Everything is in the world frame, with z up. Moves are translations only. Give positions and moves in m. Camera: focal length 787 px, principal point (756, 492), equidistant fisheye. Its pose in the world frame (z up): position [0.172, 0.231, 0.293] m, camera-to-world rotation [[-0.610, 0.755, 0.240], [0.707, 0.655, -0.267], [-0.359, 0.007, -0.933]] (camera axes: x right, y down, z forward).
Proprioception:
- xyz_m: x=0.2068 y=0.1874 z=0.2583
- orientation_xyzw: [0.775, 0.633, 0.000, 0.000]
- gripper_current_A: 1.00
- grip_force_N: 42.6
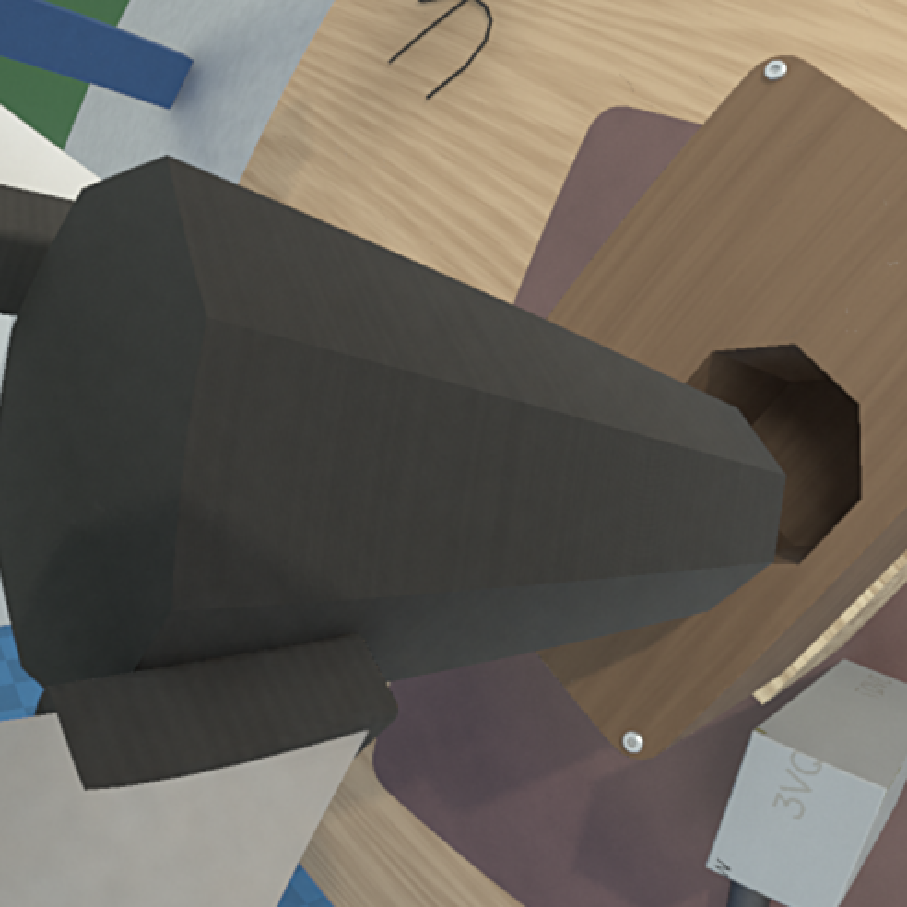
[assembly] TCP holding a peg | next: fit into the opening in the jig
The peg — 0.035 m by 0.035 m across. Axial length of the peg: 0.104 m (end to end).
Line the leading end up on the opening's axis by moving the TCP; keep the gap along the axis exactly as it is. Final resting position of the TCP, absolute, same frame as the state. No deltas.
x=0.1949 y=0.1876 z=0.2583
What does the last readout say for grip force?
42.6 N
